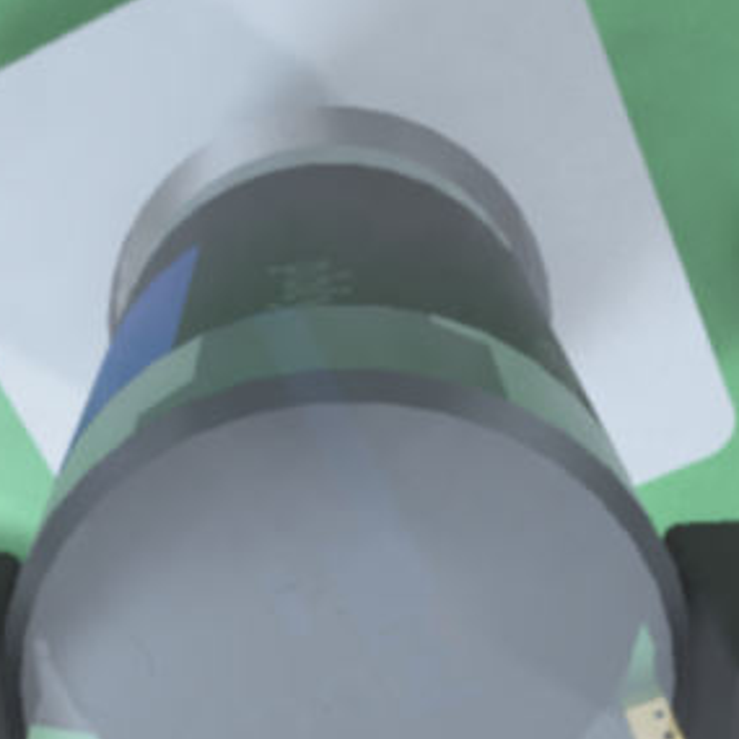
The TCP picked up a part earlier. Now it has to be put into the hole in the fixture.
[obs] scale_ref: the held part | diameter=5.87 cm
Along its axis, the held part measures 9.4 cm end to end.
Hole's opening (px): [329, 335]
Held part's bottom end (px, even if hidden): [329, 349]
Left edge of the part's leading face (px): [141, 357]
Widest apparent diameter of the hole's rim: 443 px
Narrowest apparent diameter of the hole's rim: 426 px
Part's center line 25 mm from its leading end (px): [332, 411]
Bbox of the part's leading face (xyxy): [141, 157, 517, 518]
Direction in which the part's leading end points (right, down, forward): [0.01, -0.45, 0.90]
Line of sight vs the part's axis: 19 degrees
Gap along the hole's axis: 12 mm
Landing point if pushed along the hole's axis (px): [328, 325]
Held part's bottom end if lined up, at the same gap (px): [330, 359]
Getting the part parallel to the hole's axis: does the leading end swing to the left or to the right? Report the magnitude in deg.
0 degrees
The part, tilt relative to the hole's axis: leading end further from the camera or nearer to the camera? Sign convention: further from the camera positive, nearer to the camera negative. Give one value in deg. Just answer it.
-1
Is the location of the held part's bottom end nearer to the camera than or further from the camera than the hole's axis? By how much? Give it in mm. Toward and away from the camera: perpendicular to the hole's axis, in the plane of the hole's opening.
2 mm nearer
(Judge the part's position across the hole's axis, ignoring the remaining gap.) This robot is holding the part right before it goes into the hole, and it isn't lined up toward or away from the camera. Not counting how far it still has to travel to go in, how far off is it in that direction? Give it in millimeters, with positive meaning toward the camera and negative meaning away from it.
+2 mm
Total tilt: 1 degree
